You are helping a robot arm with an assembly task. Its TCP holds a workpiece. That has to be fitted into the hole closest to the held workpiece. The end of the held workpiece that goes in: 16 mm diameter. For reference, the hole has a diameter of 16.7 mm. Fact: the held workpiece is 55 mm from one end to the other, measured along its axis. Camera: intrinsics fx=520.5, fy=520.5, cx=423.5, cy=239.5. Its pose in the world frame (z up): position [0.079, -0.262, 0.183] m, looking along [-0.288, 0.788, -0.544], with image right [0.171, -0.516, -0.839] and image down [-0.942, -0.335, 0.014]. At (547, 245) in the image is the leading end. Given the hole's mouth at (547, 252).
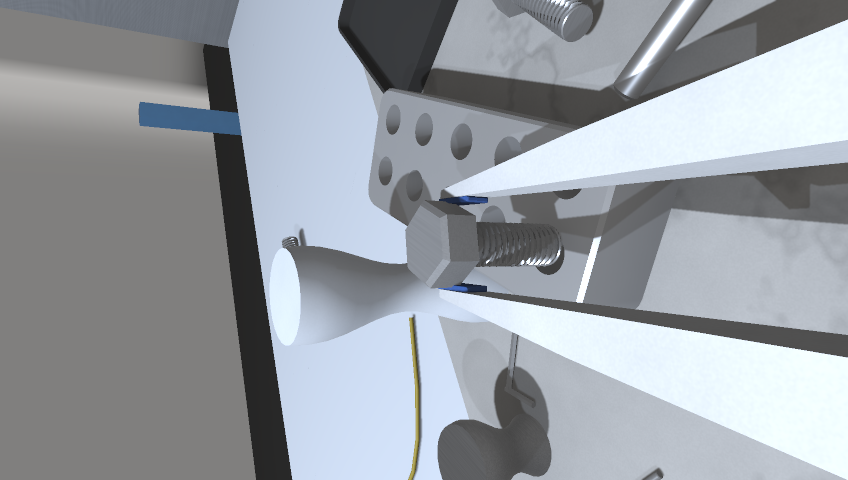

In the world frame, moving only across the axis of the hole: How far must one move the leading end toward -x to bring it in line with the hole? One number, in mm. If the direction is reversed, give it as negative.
2.8

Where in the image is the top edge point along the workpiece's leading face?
(546, 225)

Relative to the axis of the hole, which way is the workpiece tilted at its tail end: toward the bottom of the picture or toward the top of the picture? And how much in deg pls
up, 2°

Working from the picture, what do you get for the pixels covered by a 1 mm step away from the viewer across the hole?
2.0

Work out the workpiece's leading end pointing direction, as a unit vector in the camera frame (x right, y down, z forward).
[0.85, 0.01, 0.52]

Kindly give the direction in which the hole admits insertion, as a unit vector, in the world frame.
[0.00, 0.00, -1.00]

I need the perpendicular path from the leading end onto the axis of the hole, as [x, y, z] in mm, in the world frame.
[-2.8, -0.6, 0.0]

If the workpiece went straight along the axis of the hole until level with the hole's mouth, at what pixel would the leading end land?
(548, 245)

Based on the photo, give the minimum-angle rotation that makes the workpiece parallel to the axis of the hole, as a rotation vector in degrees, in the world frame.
[2, -1, 0]

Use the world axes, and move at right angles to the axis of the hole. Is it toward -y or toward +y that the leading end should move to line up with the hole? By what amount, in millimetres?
-y, 0.6 mm

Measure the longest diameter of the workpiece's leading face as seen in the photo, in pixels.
39 px

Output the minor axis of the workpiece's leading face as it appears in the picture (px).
28 px

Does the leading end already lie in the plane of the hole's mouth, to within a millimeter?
yes
